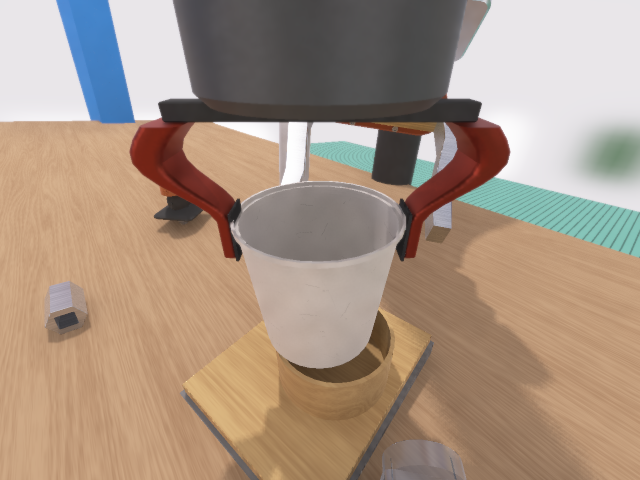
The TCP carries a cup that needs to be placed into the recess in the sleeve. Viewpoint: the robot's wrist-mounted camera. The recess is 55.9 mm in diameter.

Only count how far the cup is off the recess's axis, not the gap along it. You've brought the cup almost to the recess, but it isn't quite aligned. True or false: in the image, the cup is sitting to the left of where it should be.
True
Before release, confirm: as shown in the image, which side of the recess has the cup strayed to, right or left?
Left
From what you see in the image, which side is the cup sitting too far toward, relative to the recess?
The left
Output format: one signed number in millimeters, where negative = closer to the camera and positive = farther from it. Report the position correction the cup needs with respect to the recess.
-4.6
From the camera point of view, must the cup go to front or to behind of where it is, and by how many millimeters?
To front, 4.6 mm
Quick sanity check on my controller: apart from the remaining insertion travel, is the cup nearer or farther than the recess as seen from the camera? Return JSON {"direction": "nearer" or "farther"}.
{"direction": "farther"}
